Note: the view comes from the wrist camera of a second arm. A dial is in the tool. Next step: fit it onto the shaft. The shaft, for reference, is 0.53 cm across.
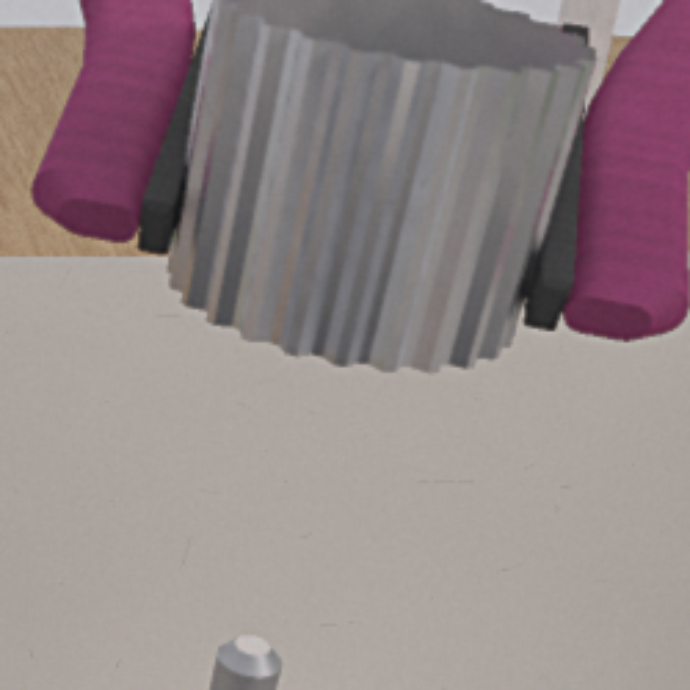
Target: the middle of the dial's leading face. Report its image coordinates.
(338, 300)
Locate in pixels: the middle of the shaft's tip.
(252, 645)
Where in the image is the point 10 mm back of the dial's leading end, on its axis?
(371, 159)
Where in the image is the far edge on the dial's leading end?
(350, 250)
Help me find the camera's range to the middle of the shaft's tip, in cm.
13.0 cm
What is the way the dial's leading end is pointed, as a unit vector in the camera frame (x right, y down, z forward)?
[-0.12, 0.83, 0.55]
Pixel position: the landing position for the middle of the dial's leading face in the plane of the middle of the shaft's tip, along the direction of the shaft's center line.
(260, 636)
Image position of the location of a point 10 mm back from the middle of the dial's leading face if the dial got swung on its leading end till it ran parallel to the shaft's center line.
(371, 159)
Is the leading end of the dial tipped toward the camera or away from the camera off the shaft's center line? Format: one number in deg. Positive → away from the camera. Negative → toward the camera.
0
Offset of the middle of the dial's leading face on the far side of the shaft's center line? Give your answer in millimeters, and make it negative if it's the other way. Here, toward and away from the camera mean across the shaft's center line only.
1.6
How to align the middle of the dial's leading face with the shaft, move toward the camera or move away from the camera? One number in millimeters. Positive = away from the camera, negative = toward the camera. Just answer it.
-1.6
